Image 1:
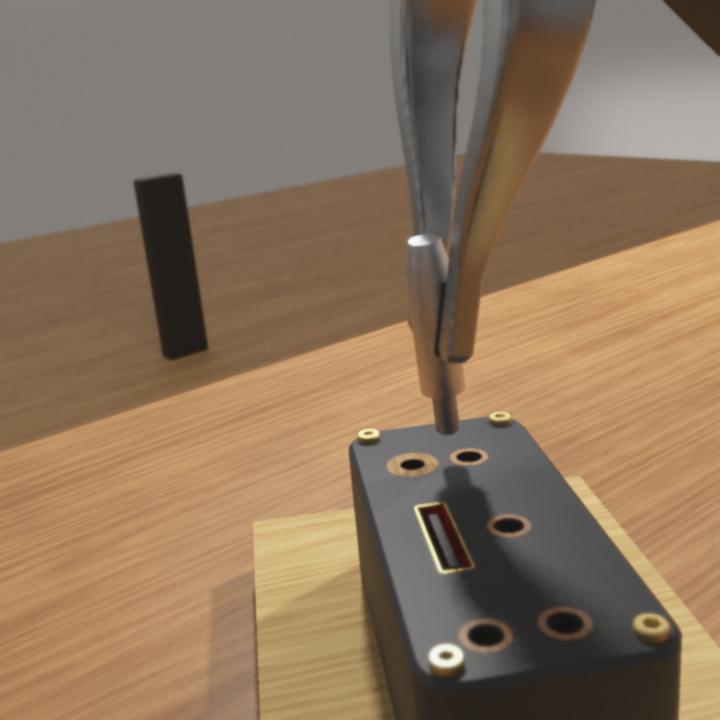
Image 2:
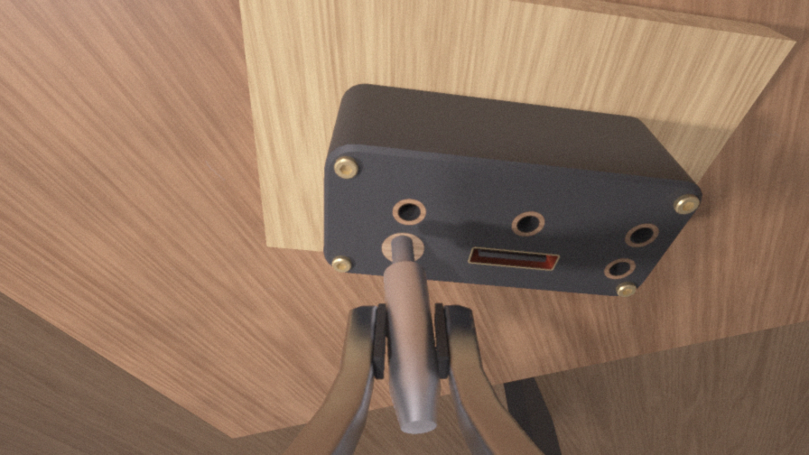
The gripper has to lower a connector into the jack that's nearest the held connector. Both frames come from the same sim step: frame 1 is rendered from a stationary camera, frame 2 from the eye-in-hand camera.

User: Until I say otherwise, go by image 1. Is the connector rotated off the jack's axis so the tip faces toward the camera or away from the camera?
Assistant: away
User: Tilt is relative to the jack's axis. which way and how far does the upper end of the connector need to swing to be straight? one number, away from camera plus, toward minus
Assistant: +6°
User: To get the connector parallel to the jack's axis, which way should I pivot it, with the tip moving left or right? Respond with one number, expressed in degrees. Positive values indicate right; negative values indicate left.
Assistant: -3
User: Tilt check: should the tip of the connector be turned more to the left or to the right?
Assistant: left
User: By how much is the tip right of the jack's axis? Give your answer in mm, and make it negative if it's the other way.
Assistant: -4
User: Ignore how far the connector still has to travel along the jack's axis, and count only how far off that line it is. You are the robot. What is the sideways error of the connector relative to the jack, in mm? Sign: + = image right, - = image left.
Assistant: -4 mm
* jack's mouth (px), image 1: (469, 456)
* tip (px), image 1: (448, 431)
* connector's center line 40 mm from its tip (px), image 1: (427, 265)
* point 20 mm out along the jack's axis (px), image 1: (464, 375)
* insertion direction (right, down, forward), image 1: [0.09, 0.94, 0.33]
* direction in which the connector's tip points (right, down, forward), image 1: [0.15, 0.90, 0.42]
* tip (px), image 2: (401, 240)
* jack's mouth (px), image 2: (409, 212)
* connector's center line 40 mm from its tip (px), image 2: (415, 396)
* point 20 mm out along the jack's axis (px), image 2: (409, 268)
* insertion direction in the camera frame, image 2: [0.00, -0.66, 0.75]
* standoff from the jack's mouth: 6 mm
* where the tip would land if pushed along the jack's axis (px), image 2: (401, 223)
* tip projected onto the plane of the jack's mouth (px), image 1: (449, 456)
